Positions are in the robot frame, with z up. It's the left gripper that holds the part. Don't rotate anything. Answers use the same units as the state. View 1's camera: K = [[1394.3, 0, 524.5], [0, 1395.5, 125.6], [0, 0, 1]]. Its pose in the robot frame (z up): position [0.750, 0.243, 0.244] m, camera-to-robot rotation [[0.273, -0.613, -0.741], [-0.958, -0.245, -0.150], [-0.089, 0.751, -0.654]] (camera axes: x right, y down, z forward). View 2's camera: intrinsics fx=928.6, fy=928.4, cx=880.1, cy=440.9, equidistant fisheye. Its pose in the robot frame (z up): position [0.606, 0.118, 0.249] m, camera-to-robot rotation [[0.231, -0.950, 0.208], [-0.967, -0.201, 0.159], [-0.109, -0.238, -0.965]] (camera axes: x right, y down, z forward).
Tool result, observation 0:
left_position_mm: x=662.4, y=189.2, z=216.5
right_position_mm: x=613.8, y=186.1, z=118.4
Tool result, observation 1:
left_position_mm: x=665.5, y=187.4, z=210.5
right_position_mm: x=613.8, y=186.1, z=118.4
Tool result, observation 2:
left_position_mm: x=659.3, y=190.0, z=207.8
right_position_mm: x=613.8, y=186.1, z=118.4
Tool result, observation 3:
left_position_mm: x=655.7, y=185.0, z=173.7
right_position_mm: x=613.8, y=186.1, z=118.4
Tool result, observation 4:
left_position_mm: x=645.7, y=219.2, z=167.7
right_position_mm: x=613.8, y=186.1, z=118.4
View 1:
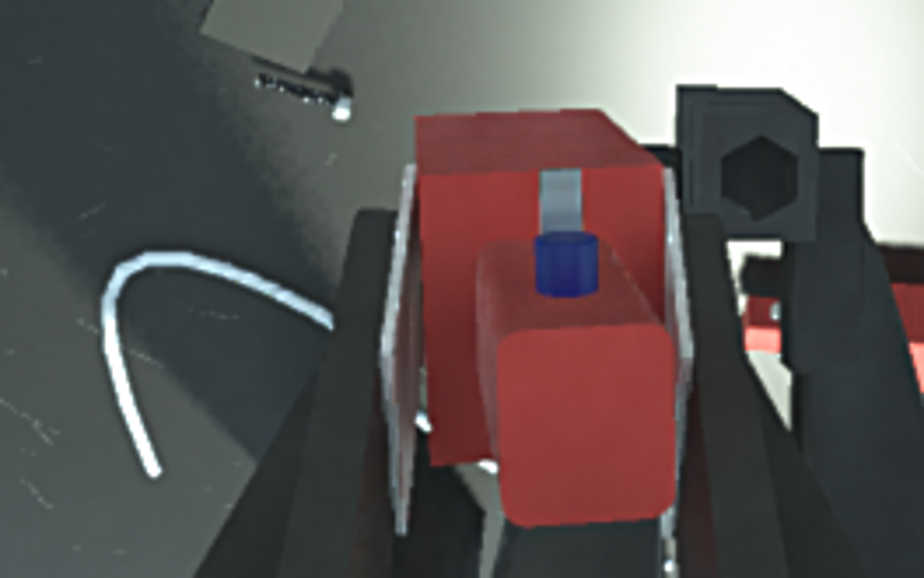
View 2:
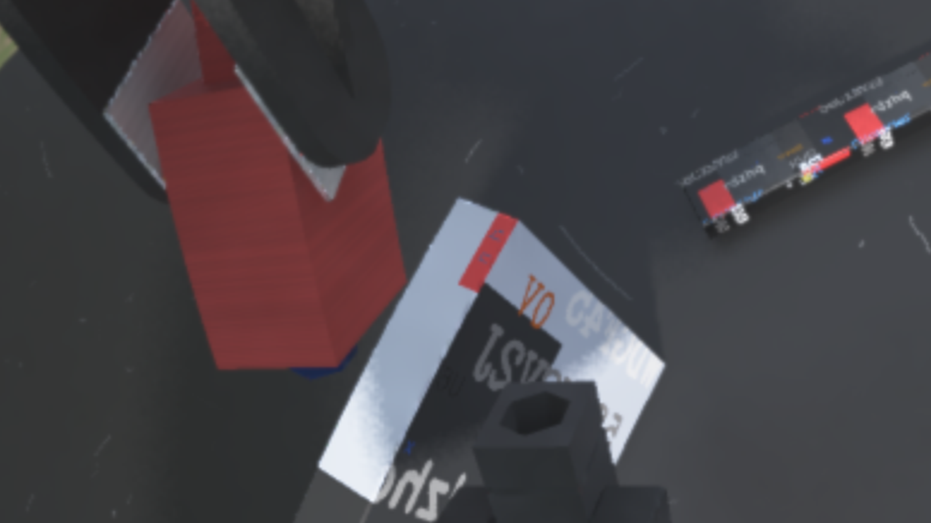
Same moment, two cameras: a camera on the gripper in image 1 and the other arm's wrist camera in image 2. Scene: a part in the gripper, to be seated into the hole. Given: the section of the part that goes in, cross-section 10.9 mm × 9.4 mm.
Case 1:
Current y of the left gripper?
219.2
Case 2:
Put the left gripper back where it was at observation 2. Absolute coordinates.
x=659.3, y=190.0, z=207.8
